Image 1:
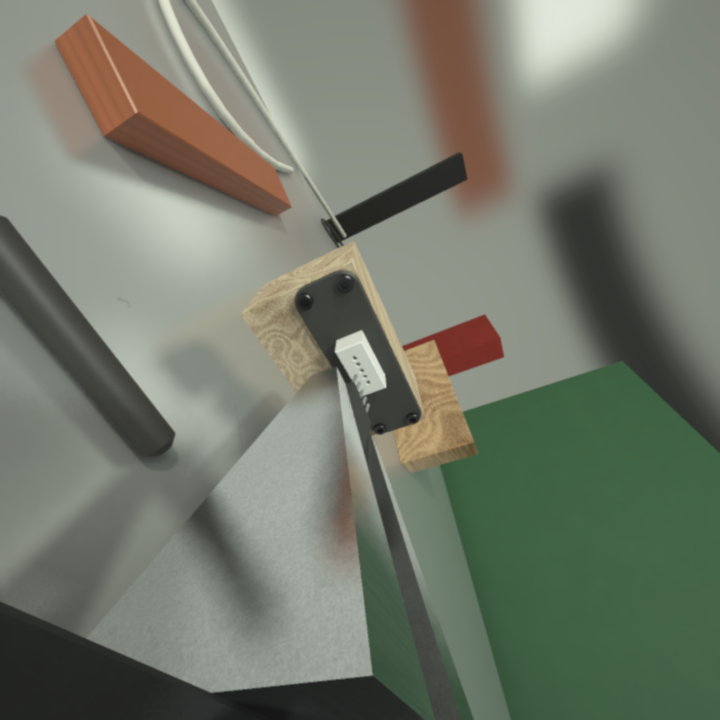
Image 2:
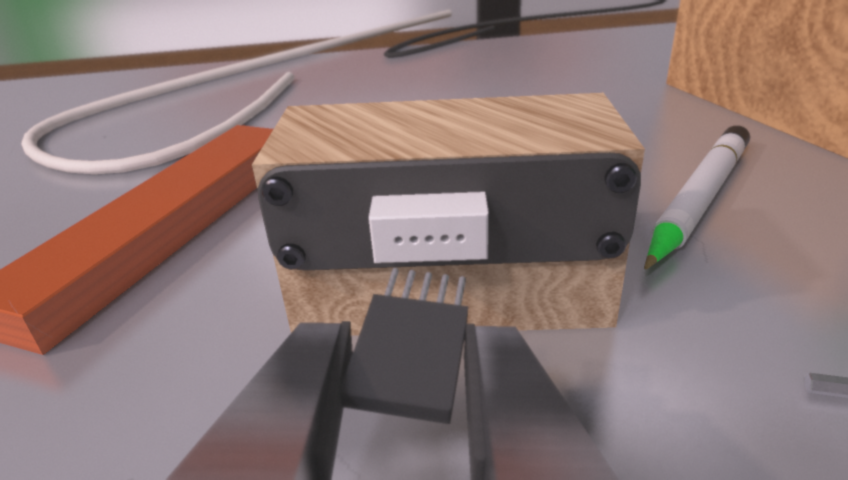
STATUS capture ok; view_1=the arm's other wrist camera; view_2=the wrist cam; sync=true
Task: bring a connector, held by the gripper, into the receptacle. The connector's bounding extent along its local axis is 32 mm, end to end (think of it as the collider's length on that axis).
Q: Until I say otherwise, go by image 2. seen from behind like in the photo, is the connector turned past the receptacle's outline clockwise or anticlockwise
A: clockwise

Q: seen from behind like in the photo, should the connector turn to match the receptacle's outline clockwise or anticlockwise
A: anticlockwise

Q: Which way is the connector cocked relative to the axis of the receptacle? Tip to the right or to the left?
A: right

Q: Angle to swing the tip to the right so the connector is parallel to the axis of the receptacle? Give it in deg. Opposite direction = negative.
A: -9

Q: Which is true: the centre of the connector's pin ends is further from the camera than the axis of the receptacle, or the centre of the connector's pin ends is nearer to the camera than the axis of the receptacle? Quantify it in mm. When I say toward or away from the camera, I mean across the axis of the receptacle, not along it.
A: 0.3 mm nearer

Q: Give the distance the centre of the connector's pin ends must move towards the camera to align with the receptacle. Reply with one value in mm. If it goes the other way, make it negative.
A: -0.3

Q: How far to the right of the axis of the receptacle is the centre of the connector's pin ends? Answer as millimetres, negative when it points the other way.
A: 0.0

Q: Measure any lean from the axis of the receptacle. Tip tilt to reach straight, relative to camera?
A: 8° away from the camera.

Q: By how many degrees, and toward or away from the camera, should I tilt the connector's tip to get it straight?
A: 8 degrees, away from the camera.
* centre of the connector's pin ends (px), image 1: [362, 390]
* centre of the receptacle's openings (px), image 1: [361, 370]
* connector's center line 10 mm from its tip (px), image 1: [357, 404]
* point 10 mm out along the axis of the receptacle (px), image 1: [361, 384]
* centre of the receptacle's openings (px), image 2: [429, 239]
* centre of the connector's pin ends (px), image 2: [428, 274]
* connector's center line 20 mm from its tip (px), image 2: [409, 350]
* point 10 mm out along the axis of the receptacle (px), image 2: [429, 264]
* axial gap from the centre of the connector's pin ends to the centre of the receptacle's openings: 13.9 mm
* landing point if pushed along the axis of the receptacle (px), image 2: [429, 238]
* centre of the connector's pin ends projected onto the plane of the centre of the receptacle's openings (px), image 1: [362, 370]
